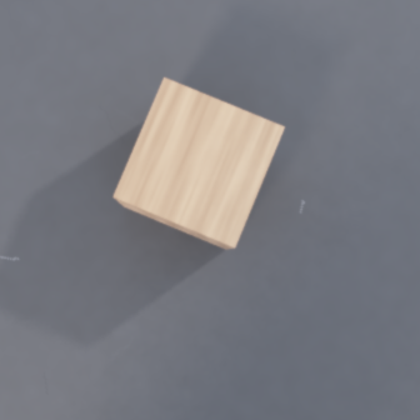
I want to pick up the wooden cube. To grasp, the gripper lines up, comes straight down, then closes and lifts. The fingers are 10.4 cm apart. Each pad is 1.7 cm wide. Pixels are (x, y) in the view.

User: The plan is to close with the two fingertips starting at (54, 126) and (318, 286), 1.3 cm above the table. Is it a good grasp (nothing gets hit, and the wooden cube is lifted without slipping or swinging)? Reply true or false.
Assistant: true
